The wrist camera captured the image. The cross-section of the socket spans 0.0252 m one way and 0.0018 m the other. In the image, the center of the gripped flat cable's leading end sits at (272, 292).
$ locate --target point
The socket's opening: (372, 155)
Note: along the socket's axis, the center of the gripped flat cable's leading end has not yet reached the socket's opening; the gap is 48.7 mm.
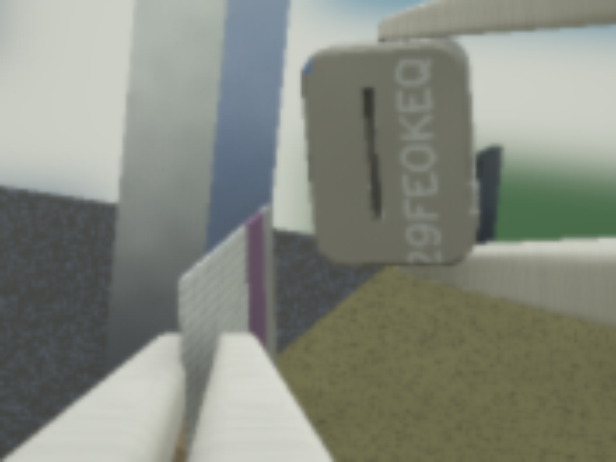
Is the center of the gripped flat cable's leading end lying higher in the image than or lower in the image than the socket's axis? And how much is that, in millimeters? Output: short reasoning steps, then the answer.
Leading end at (272, 292), socket at (372, 155)
Gap along the axis ≈ 48.7 mm
Pushed straight in, it lands at (341, 199)
Its miss has a component of 44.9 px toward the bottom of the picture
Scale that way ≈ 5.22 px/mm
Offset = 44.9 / 5.22 = 8.6 mm
=> Lower, 8.6 mm

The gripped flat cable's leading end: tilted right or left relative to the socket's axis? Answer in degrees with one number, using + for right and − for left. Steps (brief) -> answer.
Leading end at (272, 292)
20 mm back along its center line: (216, 359)
If it were straight, that would be at (223, 358)
The difference has a component of 6.5 px left
At about 8.72 px/mm, that's 6.5 / 8.72 = 0.7 mm
Its back end leans asin(0.7 / 20) = 2° that way, so its leading end points right
=> 2

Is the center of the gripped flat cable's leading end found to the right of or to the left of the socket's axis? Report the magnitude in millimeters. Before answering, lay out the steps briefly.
Leading end at (272, 292), socket at (372, 155)
Gap along the axis ≈ 48.7 mm
Pushed straight in, it lands at (341, 199)
Its miss has a component of 30.4 px left
Scale that way ≈ 5.27 px/mm
Offset = 30.4 / 5.27 = 5.8 mm
=> Left, 5.8 mm

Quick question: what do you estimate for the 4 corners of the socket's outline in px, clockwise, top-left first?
(362, 88), (372, 88), (381, 221), (372, 222)

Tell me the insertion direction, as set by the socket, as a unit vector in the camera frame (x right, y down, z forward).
[0.22, -0.13, 0.97]

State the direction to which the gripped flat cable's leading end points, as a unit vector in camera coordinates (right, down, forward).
[0.26, -0.13, 0.96]
